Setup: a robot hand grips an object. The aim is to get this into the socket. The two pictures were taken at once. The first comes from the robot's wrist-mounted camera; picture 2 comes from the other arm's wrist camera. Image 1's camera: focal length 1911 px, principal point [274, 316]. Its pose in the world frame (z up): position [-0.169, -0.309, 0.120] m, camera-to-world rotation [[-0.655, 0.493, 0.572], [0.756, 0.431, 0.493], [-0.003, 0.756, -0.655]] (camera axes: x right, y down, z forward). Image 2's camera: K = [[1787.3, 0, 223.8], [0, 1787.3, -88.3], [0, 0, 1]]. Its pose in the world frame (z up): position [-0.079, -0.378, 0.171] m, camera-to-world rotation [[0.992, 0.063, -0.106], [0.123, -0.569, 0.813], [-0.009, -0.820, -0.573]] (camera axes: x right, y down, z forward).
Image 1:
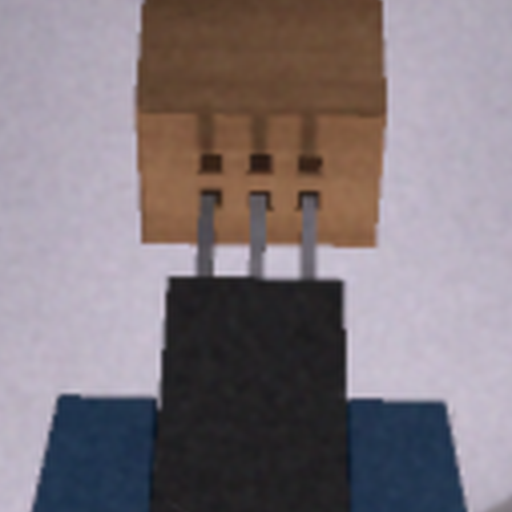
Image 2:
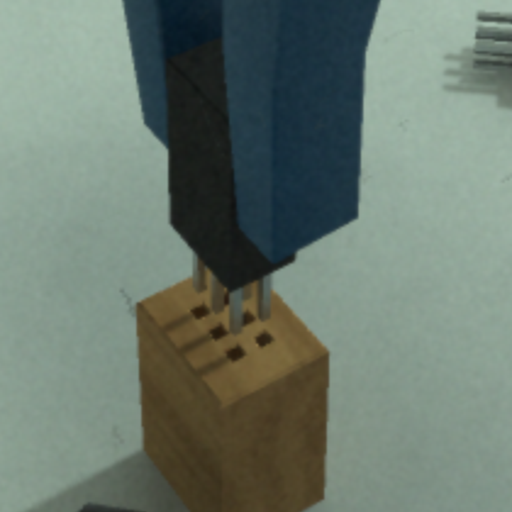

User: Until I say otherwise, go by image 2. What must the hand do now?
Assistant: It's lined up and straight, so push it straight in.
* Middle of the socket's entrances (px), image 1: [260, 182]
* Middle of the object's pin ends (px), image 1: [258, 218]
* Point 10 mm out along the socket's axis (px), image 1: [258, 289]
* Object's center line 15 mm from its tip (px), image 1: [253, 389]
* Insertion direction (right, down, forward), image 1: [0.00, -0.76, 0.65]
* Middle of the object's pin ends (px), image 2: [231, 302]
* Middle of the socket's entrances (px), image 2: [231, 324]
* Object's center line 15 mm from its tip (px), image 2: [232, 200]
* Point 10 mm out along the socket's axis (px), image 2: [230, 258]
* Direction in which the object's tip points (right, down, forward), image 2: [0.00, 0.82, 0.58]
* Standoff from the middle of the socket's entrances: 3.4 mm
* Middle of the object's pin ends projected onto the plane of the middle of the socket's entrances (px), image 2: [231, 325]
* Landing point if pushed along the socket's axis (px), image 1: [258, 183]
